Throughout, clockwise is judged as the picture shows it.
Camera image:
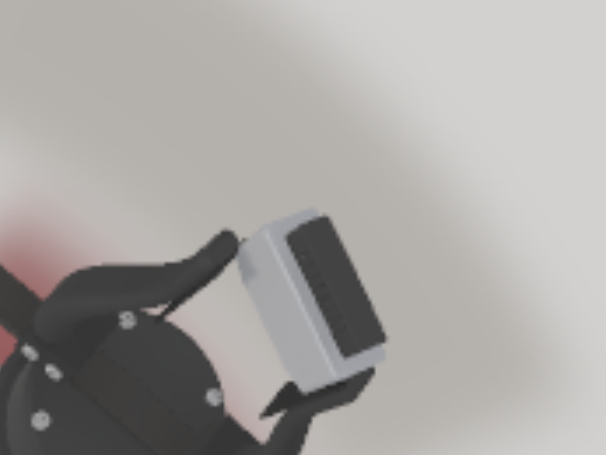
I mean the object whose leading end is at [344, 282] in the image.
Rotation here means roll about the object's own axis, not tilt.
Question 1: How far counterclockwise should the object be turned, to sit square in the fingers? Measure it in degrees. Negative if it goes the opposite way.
24.5
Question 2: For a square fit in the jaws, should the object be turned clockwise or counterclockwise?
Counterclockwise
